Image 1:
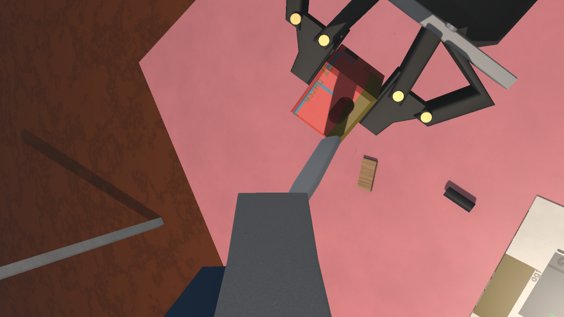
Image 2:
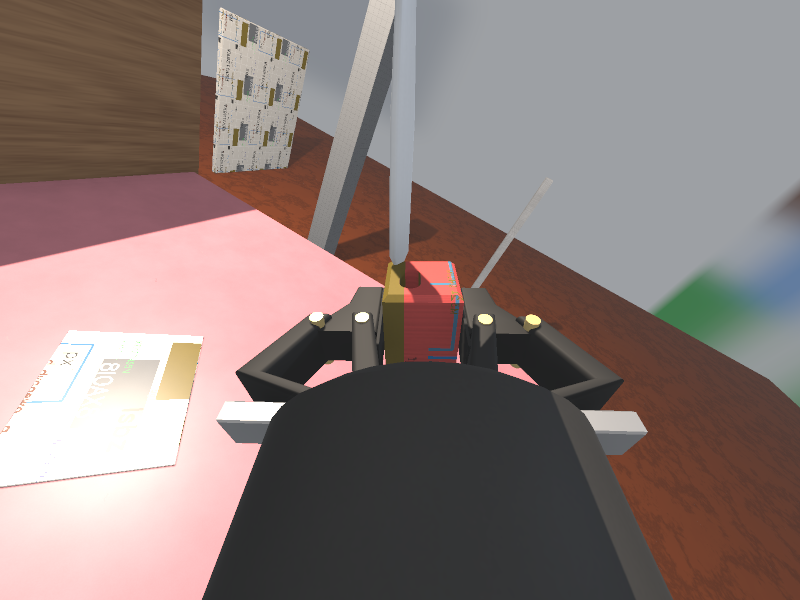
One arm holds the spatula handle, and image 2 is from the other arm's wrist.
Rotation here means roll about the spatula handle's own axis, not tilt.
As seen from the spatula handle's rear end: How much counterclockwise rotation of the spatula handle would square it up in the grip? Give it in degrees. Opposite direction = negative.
-16.1
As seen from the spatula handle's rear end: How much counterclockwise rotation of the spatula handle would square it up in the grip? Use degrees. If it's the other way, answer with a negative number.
-16.1
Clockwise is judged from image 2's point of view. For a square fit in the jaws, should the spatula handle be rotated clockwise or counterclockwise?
Clockwise
